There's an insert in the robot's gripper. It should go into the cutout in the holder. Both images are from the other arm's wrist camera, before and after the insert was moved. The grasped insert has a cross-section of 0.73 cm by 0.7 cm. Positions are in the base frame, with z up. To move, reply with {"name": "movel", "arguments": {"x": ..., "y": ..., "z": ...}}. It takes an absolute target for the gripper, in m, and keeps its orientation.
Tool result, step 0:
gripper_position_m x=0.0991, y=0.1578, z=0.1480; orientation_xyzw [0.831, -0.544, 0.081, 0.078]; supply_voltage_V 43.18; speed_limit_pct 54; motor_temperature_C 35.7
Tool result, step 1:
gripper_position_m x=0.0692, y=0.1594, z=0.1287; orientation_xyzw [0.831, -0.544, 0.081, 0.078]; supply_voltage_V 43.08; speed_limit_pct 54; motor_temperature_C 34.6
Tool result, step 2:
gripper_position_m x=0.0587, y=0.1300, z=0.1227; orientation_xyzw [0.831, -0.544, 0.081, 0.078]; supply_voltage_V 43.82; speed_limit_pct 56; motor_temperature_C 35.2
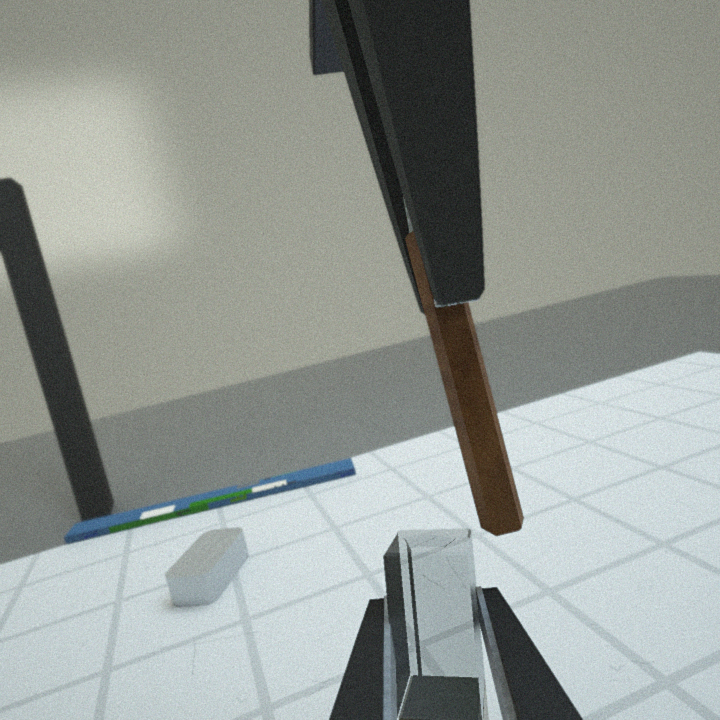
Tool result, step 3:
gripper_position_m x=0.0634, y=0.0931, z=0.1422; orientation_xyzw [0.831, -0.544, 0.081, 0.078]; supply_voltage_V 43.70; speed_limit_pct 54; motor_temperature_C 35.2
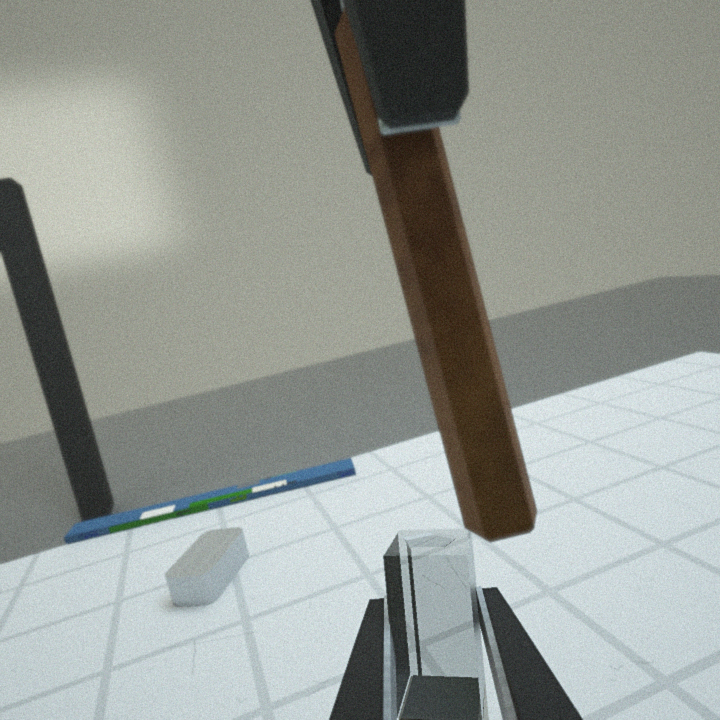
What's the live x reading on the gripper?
0.0634 m
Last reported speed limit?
54%
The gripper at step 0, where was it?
x=0.0991, y=0.1578, z=0.1480
